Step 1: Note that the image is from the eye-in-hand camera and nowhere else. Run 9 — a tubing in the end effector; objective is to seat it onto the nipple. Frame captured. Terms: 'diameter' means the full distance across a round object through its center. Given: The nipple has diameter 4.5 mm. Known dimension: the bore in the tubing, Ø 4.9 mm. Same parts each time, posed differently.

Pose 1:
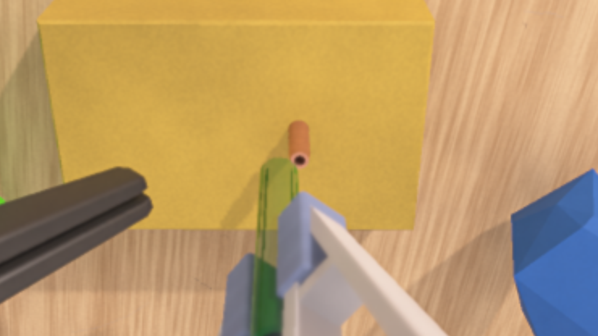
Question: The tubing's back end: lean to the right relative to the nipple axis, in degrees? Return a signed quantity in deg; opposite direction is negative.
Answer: 0

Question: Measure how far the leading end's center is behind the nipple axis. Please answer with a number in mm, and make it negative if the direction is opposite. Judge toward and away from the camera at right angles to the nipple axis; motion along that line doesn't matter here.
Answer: -3.0

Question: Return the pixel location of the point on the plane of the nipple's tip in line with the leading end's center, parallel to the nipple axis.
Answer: (279,146)

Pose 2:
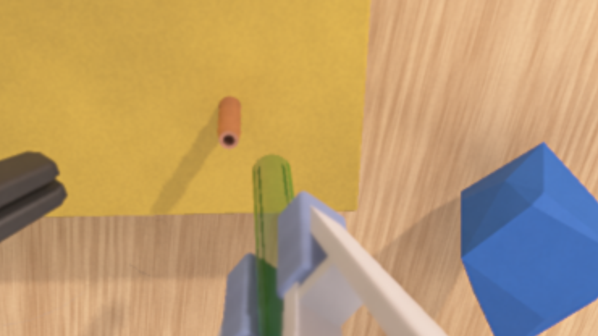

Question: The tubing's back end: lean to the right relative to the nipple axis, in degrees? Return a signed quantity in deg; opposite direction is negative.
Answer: 1

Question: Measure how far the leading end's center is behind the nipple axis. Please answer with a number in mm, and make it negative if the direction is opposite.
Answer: 4.3

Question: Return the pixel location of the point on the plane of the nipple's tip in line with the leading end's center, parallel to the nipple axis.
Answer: (270,161)

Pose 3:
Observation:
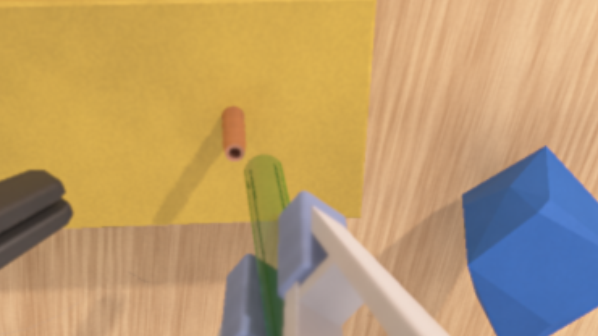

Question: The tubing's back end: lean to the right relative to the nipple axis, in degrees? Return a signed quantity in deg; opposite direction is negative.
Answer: 2

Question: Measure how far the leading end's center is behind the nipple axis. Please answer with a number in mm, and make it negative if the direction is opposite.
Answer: 3.5

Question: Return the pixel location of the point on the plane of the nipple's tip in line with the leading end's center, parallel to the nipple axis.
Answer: (263,168)
